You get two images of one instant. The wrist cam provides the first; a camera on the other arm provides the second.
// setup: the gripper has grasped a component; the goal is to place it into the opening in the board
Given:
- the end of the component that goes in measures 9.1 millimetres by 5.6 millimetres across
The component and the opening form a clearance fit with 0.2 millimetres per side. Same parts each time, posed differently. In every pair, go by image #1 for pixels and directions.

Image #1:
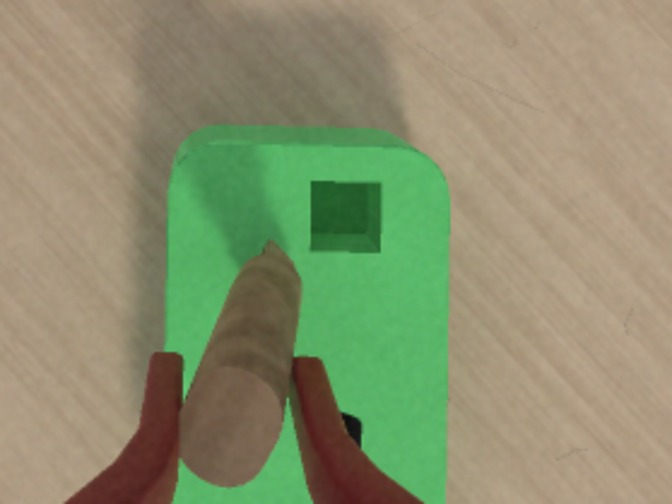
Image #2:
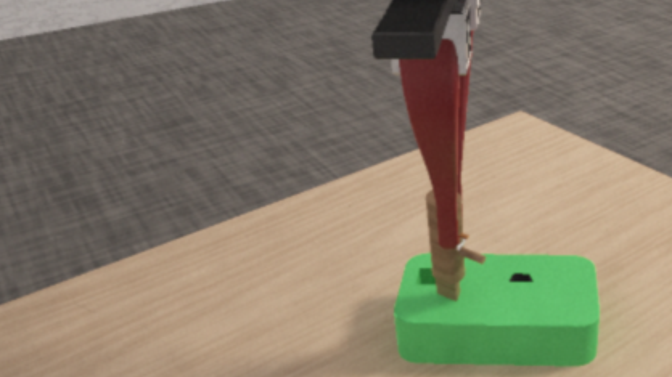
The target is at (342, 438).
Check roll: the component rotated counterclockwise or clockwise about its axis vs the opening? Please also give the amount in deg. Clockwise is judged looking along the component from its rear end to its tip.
27 degrees clockwise

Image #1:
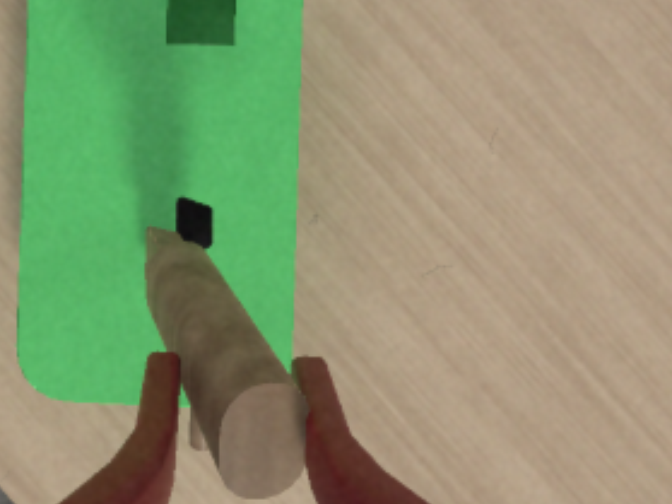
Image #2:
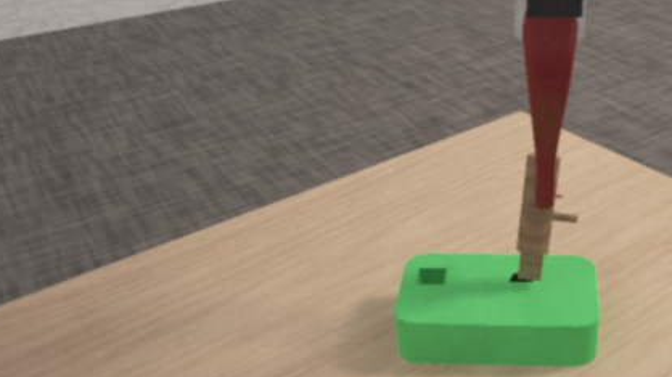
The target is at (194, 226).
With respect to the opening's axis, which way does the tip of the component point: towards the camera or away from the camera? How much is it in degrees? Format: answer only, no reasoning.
5 degrees towards
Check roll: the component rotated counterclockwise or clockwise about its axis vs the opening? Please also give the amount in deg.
1 degree counterclockwise

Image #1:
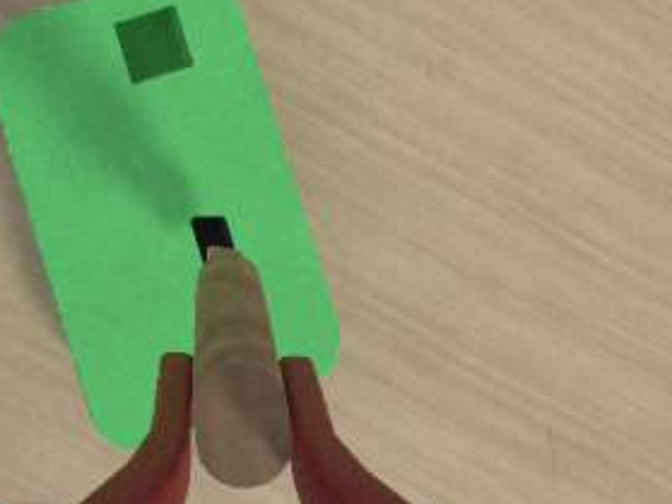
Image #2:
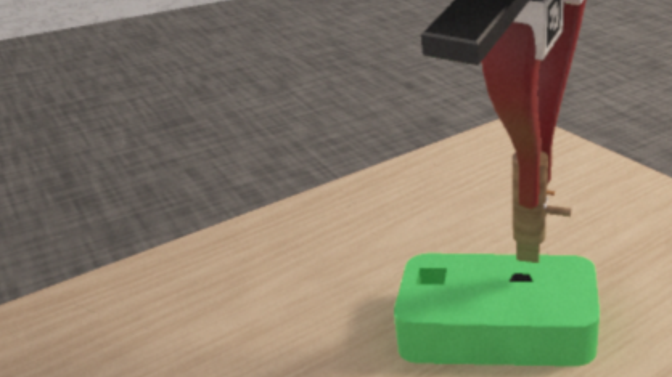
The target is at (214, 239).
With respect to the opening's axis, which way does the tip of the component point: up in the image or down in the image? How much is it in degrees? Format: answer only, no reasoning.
3 degrees up
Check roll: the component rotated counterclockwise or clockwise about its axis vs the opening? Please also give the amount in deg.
9 degrees clockwise

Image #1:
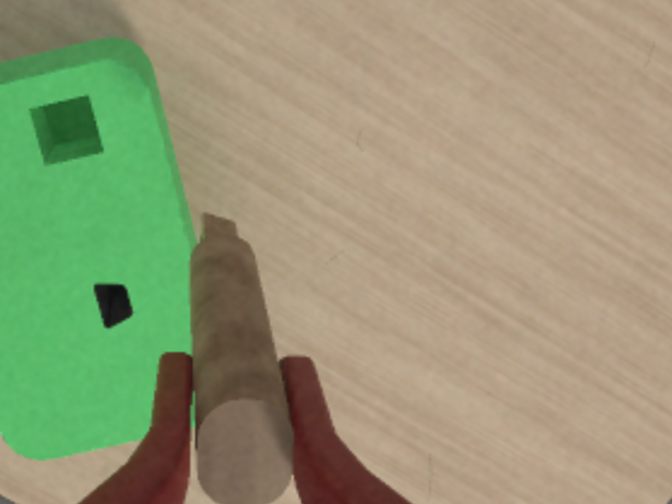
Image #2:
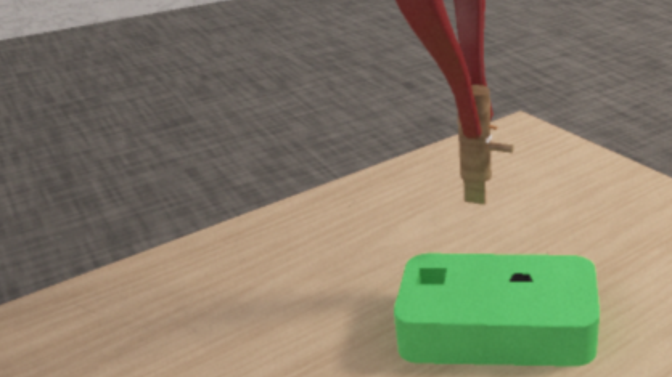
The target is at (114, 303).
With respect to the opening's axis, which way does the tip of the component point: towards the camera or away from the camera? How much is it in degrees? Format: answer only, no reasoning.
0 degrees
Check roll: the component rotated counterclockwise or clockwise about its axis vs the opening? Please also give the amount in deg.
15 degrees clockwise
